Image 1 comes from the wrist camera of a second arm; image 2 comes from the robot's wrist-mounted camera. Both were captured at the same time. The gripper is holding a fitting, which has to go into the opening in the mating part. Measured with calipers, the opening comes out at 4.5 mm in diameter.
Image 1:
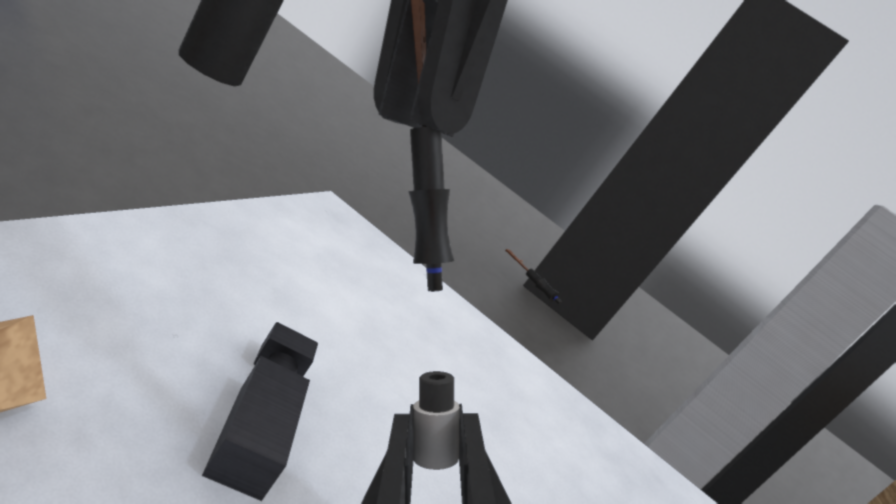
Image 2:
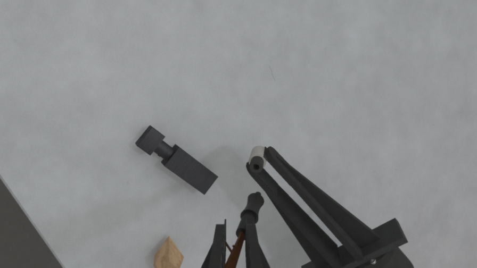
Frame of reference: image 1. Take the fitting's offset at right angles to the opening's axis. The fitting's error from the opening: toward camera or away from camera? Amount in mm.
Toward camera, 7.3 mm.
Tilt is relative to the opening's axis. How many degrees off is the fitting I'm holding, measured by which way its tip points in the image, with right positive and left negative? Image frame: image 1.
4°
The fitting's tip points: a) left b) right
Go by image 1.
b
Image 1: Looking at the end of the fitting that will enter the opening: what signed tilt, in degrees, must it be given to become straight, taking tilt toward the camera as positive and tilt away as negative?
-4°
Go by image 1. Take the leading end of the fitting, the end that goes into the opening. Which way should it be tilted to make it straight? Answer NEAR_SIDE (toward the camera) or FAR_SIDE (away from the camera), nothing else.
FAR_SIDE
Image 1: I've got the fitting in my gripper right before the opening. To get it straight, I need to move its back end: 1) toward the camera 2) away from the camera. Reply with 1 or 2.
1
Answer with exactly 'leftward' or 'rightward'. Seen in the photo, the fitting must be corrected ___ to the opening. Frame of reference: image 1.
rightward
